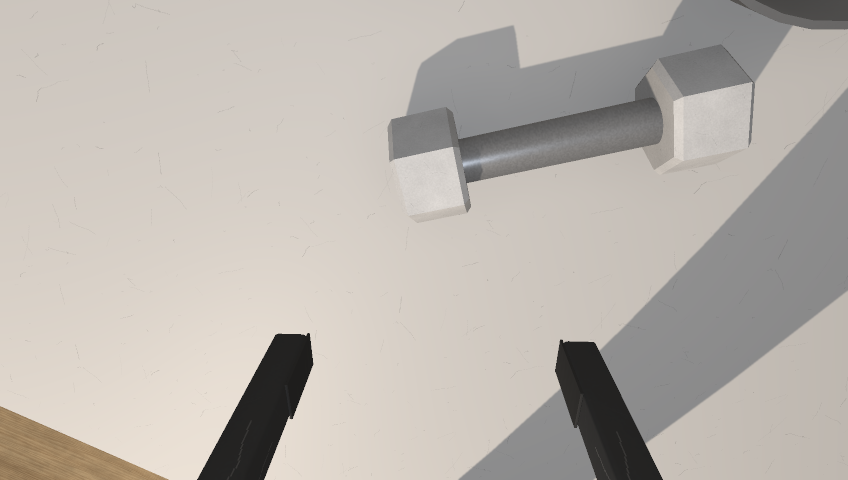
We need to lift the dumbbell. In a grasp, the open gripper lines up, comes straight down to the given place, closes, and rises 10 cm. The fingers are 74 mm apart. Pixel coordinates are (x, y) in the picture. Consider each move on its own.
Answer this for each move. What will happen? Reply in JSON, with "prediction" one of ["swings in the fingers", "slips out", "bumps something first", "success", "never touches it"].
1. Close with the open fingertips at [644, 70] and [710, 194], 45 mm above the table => {"prediction": "slips out"}
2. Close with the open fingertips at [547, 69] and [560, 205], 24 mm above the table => {"prediction": "success"}
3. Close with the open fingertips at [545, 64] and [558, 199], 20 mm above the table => {"prediction": "success"}
